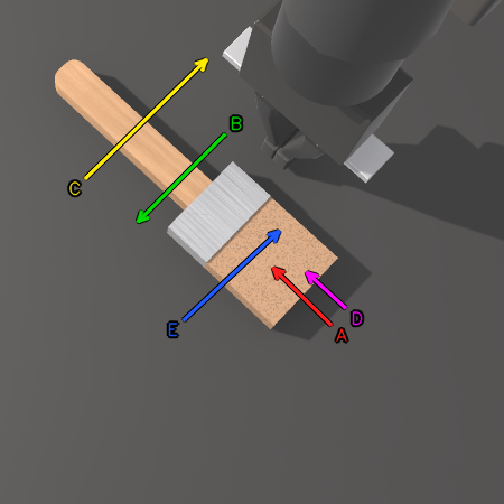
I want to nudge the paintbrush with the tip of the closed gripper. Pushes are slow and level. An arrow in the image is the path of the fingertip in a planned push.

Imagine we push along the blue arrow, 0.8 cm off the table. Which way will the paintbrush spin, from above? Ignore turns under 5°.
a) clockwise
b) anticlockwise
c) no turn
b
